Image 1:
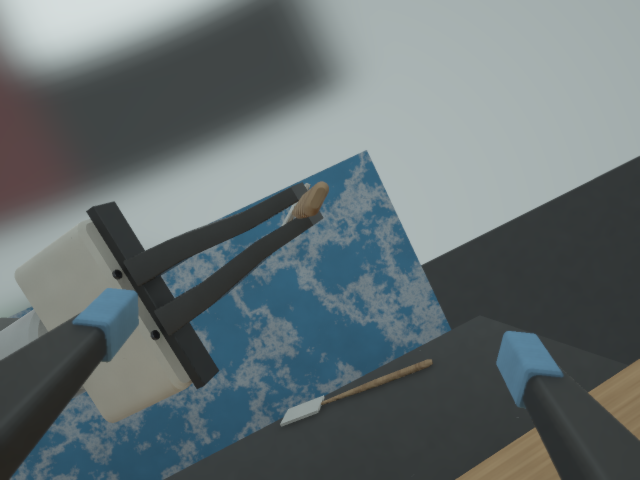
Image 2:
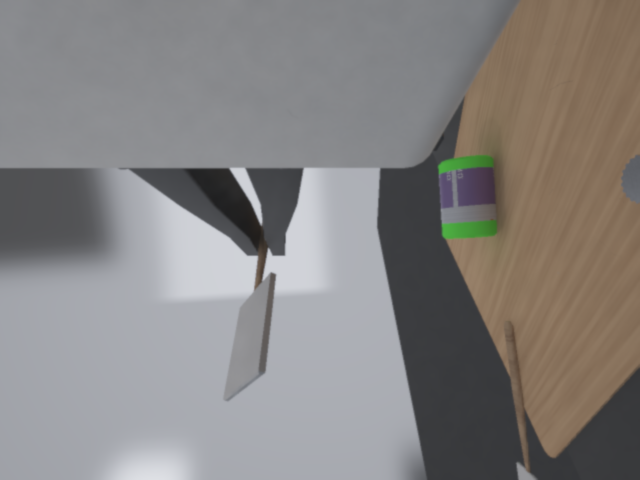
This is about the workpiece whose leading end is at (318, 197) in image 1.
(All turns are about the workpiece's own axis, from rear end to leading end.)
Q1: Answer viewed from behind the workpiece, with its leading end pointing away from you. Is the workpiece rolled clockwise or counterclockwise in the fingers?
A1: Clockwise
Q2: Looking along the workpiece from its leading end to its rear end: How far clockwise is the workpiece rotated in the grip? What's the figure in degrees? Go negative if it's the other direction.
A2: -31.9
